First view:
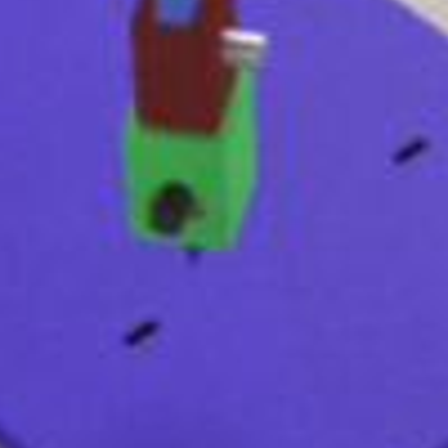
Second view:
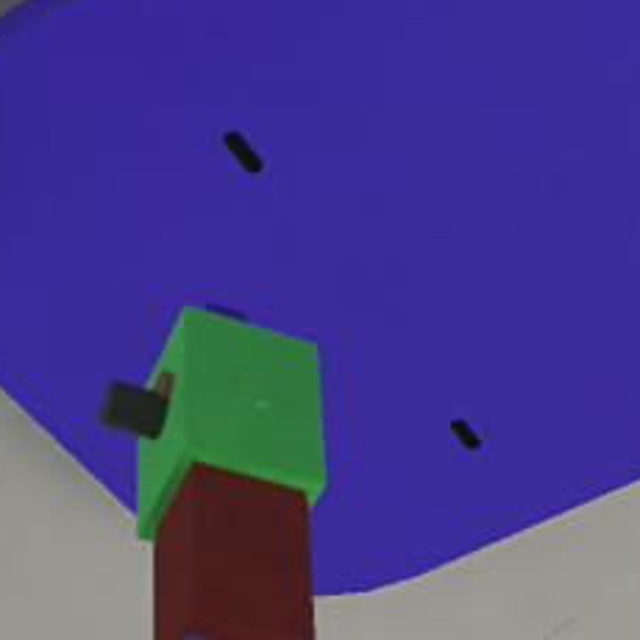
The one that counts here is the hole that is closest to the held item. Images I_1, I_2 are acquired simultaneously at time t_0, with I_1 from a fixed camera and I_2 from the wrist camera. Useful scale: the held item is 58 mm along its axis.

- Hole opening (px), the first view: (141, 332)
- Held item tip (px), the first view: (195, 255)
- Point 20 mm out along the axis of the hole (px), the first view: (131, 184)
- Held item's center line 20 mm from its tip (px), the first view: (187, 101)
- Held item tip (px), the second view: (225, 310)
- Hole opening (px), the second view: (243, 152)
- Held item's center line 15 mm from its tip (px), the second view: (228, 457)
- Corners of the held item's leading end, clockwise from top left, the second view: (208, 301), (245, 312), (241, 319), (205, 308)
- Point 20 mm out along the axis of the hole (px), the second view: (249, 335)
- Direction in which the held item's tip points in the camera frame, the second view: [-0.01, -0.82, 0.58]
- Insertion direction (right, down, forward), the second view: [-0.01, -0.82, 0.58]
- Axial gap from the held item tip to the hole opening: 11.1 mm
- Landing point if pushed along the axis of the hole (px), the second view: (223, 213)
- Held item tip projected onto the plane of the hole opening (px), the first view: (200, 337)
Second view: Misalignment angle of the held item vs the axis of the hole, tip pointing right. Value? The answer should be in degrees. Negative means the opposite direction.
0
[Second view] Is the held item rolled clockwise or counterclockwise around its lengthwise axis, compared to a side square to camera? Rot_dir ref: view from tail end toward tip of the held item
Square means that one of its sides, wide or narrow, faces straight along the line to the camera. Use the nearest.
Clockwise
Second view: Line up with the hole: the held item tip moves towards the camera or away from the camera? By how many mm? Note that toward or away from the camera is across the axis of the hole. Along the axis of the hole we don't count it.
5.4 mm towards
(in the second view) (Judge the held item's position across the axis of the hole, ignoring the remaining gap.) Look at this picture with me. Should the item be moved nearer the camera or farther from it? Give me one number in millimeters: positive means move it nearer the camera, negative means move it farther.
+5.4 mm
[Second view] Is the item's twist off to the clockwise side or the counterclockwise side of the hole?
counterclockwise
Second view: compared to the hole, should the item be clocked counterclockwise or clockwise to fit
clockwise
